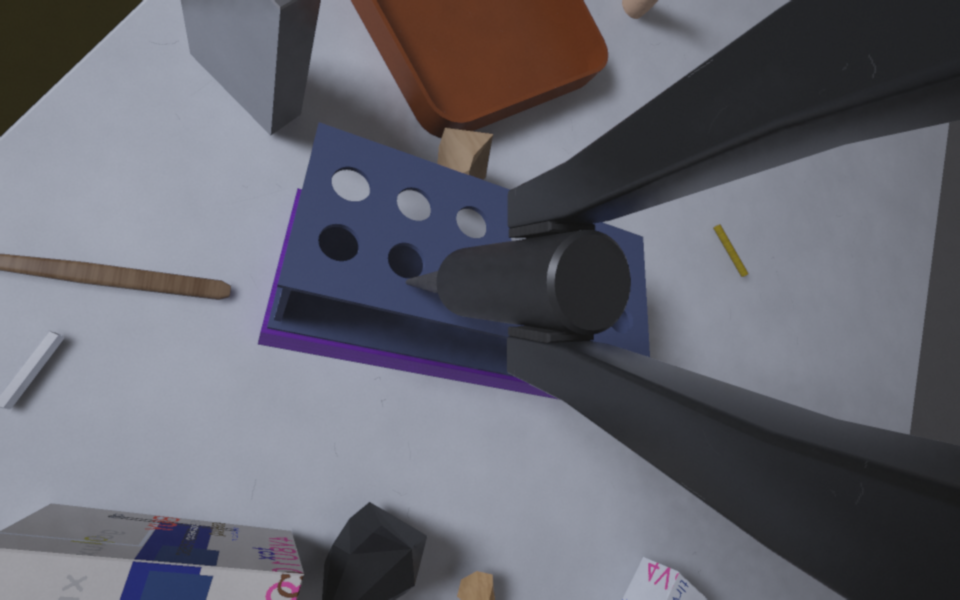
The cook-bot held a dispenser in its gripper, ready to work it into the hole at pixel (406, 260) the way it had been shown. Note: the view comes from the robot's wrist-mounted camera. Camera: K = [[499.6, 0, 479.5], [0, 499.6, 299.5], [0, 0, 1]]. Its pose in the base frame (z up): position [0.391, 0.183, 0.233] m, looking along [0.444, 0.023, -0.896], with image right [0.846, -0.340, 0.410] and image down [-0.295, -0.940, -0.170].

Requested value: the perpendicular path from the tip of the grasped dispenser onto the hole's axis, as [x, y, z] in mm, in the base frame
[3.6, 9.0, -1.5]
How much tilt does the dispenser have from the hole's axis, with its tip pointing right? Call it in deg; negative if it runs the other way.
-3
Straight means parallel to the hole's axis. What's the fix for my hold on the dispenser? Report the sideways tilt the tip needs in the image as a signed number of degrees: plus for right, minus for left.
3°
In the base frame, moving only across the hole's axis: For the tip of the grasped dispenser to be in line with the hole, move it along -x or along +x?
+x
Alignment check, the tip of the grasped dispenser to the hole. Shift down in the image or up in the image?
up
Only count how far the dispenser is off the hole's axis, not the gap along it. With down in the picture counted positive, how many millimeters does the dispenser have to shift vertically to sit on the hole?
-9.8 mm
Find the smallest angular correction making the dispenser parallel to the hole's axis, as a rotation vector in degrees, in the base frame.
[-19, 6, 1]
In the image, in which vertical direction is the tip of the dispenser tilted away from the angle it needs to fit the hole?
Up
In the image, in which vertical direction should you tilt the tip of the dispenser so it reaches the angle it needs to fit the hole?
Down
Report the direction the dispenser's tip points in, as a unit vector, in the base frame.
[0.03, 0.20, -0.98]
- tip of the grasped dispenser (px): [408, 282]
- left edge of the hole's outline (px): [387, 256]
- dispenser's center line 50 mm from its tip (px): [460, 282]
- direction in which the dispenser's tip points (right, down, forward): [-0.44, -0.03, 0.90]
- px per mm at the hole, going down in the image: 2.3
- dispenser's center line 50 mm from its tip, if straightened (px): [458, 225]
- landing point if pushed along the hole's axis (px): [407, 283]
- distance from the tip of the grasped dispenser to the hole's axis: 9.8 mm
